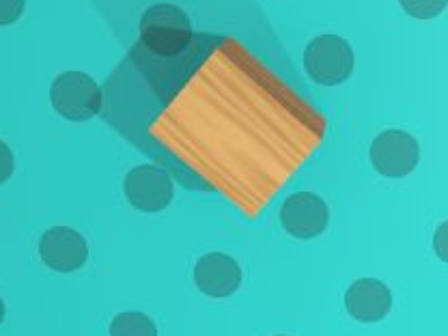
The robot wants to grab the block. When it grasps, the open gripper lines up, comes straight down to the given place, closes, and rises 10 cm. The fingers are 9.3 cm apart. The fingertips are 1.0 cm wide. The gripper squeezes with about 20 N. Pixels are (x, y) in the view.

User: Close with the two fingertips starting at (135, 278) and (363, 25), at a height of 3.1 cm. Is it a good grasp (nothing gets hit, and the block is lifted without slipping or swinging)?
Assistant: No
